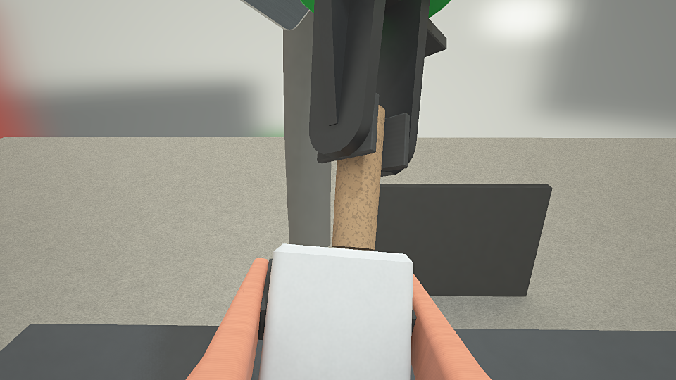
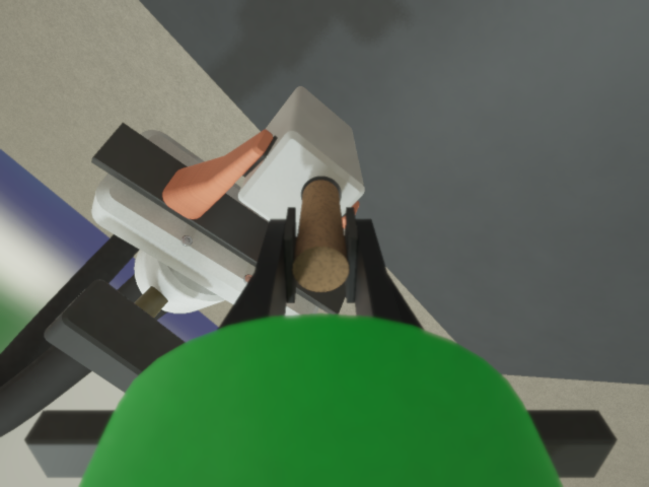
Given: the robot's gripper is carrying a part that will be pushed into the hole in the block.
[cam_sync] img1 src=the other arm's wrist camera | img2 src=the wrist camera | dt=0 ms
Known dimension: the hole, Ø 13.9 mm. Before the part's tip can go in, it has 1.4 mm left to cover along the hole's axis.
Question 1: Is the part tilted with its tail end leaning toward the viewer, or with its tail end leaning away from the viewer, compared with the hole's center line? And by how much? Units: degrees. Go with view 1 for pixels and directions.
0 degrees
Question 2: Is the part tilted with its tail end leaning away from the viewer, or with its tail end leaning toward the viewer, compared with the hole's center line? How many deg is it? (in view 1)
0 degrees
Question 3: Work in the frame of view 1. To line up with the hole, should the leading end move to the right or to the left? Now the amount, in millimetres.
0.1 mm right
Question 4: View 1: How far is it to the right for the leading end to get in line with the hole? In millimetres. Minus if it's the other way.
0.1
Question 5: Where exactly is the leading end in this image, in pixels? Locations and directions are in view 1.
[353, 248]
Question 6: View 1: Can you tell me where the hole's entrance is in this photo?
[353, 253]
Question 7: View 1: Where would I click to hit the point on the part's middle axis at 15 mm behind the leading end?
[356, 196]
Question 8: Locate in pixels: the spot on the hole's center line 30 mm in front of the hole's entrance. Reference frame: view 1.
[359, 152]
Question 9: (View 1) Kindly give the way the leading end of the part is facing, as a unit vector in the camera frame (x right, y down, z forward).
[-0.08, 0.97, -0.22]
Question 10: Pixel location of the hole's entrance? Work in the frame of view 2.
[321, 195]
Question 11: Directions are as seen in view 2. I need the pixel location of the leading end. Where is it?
[320, 197]
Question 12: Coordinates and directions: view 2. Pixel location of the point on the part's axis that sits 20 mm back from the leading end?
[320, 226]
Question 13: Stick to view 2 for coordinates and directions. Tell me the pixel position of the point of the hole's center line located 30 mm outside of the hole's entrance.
[321, 241]
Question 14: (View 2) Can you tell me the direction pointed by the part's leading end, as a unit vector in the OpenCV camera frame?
[0.00, -0.54, 0.84]
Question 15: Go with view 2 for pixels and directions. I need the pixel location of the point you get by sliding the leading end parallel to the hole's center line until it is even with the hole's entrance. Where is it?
[320, 195]
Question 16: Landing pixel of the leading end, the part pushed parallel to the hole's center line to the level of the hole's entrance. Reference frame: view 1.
[353, 253]
